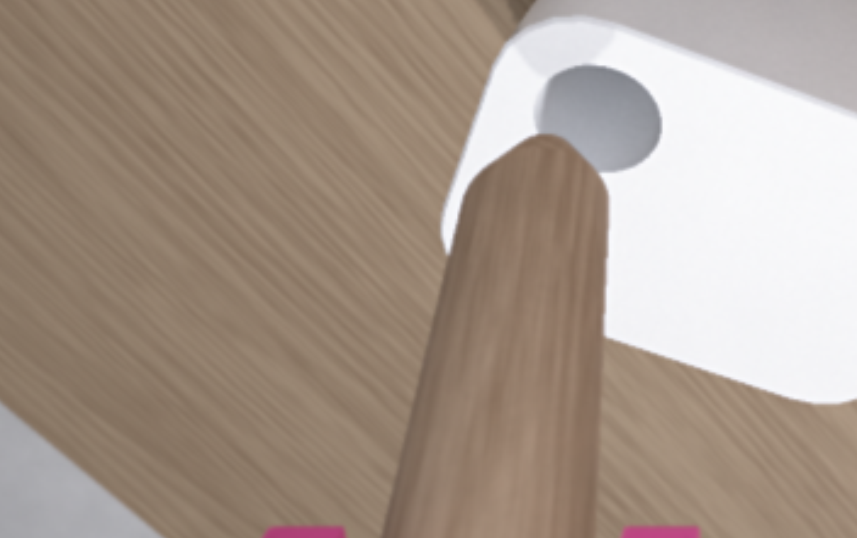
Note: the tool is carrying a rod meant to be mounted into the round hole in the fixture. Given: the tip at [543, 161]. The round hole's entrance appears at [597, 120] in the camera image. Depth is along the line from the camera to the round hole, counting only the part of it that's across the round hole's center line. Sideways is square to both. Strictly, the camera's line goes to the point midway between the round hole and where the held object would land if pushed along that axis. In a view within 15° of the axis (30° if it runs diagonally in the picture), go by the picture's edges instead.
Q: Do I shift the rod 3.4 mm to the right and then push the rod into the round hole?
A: Not yet. Swing the rod's tail end 12° to the left and 9° away from the viewer, pivoting on its tip. Then make that move, and push it straight in.

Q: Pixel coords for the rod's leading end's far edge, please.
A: [530, 186]

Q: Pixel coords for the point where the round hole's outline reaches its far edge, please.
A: [573, 166]

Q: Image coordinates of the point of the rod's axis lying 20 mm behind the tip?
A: [526, 279]

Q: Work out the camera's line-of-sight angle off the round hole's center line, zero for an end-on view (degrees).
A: 38°

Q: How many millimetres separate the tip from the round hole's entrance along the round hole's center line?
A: 9.9 mm

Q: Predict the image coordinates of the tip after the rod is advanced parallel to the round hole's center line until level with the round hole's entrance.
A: [571, 110]
